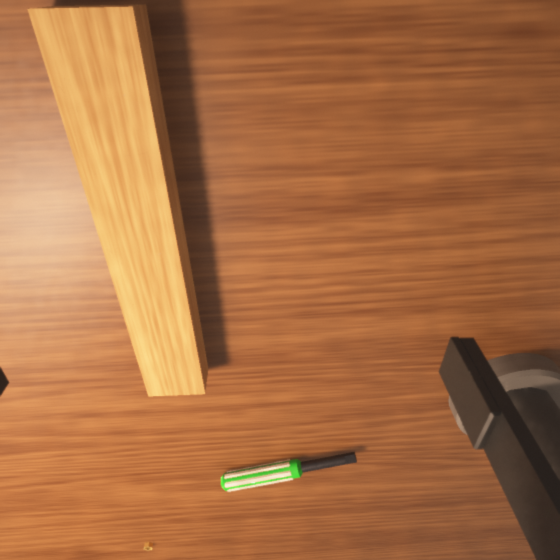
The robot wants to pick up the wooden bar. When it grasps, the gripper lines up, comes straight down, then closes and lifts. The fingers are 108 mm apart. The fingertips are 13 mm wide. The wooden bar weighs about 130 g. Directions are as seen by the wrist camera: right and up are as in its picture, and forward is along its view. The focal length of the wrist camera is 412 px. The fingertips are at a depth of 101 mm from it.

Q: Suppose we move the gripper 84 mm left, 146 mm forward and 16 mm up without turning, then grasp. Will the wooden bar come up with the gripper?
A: Yes.
